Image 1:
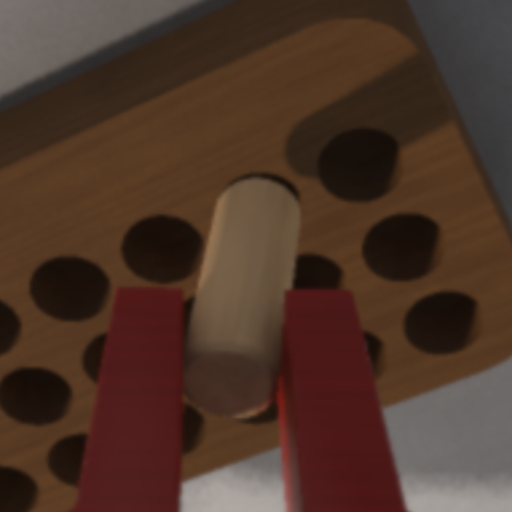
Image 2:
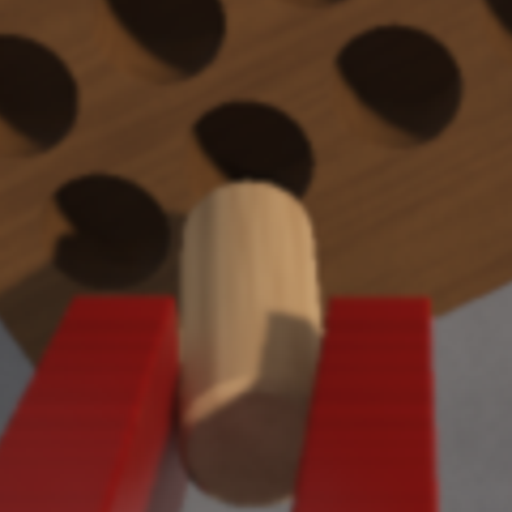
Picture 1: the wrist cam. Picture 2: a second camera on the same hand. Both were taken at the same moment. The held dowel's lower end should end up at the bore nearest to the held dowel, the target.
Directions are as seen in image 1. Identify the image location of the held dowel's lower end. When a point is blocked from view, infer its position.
(258, 211)
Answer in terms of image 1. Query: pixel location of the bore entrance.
(260, 208)
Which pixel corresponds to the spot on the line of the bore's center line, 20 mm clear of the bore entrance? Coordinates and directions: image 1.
(265, 299)
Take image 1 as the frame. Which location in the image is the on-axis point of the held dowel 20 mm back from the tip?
(241, 306)
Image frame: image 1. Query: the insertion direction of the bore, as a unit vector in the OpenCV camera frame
[0.01, -0.57, 0.82]
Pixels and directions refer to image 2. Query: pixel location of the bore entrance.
(248, 161)
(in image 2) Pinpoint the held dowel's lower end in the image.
(247, 236)
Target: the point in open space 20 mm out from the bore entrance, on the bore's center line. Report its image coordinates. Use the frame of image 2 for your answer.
(217, 268)
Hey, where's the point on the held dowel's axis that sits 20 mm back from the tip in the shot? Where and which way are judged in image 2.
(251, 352)
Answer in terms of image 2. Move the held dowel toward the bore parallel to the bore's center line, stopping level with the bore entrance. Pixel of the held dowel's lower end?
(256, 202)
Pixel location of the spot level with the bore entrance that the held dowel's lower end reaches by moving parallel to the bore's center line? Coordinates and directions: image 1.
(257, 183)
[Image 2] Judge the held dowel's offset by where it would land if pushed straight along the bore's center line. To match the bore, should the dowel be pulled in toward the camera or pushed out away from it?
Pulled in
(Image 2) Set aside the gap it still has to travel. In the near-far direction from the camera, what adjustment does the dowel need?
Move it nearer the camera.
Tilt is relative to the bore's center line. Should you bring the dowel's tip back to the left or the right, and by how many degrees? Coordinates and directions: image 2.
The right, 7.2°
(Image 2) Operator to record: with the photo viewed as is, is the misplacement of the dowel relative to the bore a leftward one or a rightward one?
Rightward
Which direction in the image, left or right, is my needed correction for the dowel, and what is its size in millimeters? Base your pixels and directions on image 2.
Left, 2 mm
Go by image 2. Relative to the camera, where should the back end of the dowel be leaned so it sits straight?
Away from the camera
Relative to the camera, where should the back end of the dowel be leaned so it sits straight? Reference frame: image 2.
Away from the camera
